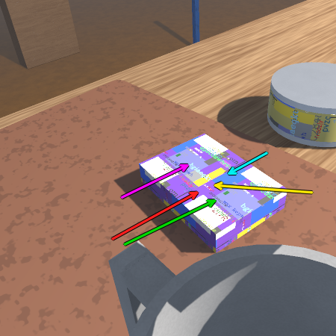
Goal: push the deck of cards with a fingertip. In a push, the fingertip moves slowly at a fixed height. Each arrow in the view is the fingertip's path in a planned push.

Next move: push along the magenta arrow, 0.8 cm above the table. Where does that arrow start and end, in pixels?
From (122, 197) to (187, 165)

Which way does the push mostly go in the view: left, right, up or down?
right

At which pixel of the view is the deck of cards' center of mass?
(209, 185)

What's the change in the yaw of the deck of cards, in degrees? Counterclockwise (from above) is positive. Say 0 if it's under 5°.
-39
